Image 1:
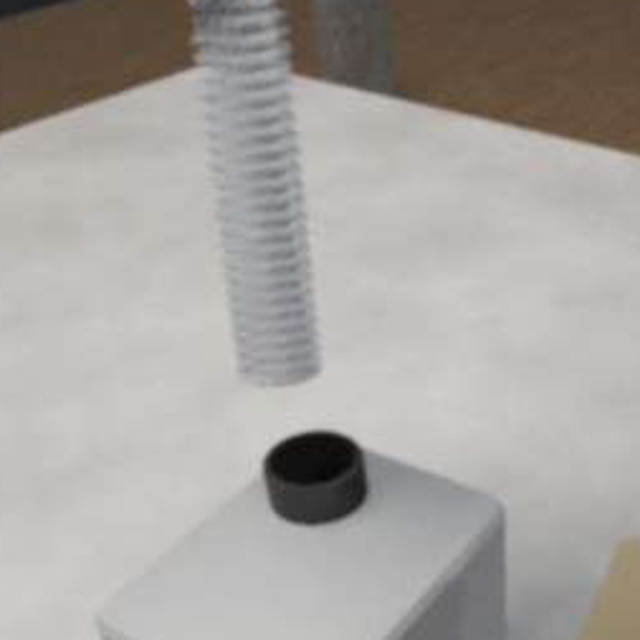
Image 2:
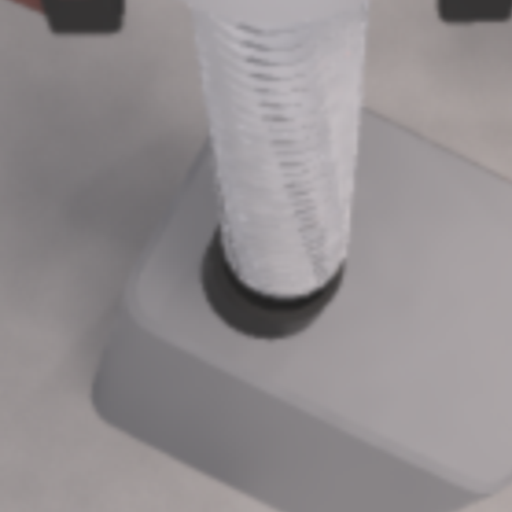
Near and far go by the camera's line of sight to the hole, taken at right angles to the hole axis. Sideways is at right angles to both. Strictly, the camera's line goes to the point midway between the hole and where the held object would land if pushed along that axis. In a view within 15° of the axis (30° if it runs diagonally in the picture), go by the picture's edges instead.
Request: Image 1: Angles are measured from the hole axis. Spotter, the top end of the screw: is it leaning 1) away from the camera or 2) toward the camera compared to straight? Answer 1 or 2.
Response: 1
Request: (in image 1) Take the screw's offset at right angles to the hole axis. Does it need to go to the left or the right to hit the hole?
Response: right
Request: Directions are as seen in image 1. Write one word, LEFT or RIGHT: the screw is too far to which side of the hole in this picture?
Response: LEFT
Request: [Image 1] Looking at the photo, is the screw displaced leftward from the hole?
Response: Yes
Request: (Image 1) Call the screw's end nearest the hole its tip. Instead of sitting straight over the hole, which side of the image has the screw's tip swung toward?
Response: Left
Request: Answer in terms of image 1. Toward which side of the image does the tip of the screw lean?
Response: Left
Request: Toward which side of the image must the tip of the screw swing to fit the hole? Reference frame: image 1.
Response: Right
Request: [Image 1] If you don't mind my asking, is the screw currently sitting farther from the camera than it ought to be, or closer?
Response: farther
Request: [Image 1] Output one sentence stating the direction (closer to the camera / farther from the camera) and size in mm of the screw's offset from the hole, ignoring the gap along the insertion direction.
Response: The screw is 4 mm farther from the camera.
